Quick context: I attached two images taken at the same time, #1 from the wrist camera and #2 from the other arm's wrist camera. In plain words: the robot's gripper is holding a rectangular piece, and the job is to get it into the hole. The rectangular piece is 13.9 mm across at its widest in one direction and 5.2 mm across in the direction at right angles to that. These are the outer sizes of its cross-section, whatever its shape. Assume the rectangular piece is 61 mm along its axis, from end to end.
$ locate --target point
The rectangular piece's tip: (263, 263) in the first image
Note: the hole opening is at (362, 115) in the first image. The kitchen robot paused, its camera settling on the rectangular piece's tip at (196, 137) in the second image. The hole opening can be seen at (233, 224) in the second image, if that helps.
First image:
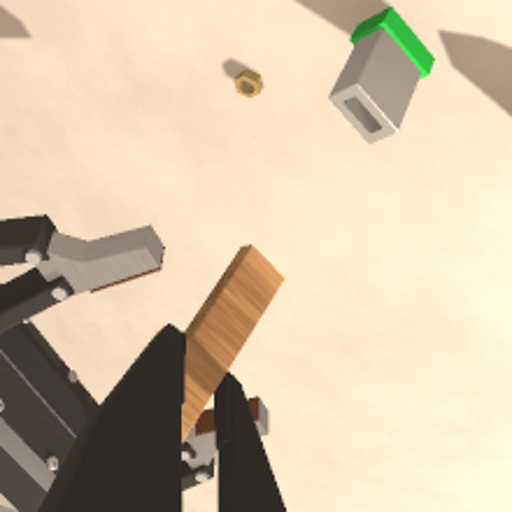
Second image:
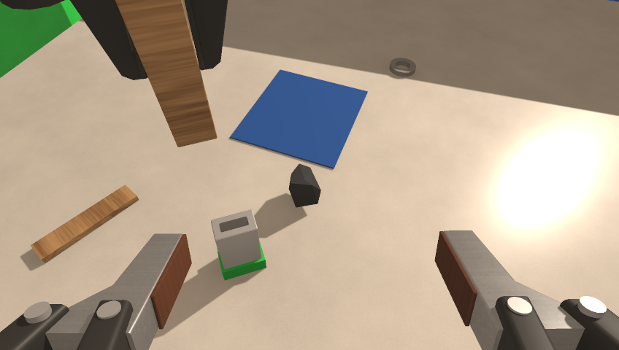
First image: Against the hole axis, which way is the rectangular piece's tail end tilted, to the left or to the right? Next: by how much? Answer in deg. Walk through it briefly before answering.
Tip at (263, 263)
30 mm back along its center line: (205, 352)
If it were straight, that would be at (217, 353)
The difference has a component of 11.8 px to the left
At about 4.05 px/mm, that's 11.8 / 4.05 = 2.9 mm
Its tail end leans asin(2.9 / 30) = 6° that way, so its tip points to the right
So: Left, 6 degrees
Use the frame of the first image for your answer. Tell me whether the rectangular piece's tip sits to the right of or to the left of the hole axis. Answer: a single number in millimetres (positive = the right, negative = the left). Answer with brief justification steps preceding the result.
Tip at (263, 263), hole at (362, 115)
Gap along the axis ≈ 66.6 mm
Pushed straight in, it lands at (340, 106)
Its miss has a component of 23.6 px to the left
Scale that way ≈ 3.22 px/mm
Offset = 23.6 / 3.22 = 7.3 mm
So: -7.3
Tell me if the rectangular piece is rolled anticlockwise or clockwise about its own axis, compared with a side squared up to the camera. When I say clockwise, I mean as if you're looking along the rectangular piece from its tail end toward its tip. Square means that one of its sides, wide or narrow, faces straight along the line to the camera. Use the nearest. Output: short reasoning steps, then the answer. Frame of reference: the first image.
Across its tip, its midline runs from (245, 245) to (280, 280)
Square to the camera, that would run from (240, 248) to (285, 277)
So it's rolled about 26° clockwise
So: Clockwise
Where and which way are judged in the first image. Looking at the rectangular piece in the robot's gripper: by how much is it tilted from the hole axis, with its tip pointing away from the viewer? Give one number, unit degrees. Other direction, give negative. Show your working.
If it were straight, the rectangular piece would be seen about 55° from end-on
It's seen about 62° from end-on
Its tail end leans 62 - 55 = 7° away from the viewer, so its tip points toward the viewer
So: -7
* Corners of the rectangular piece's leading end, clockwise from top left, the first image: (240, 246), (251, 244), (286, 279), (274, 281)
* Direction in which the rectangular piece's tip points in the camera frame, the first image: [0.51, -0.77, 0.39]
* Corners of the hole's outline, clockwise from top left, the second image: (218, 223), (246, 216), (249, 224), (220, 232)
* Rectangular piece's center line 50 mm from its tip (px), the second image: (153, 8)
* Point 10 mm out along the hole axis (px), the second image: (231, 213)
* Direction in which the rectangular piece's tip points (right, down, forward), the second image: [-0.06, 0.52, 0.85]
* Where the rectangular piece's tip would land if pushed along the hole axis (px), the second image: (223, 234)
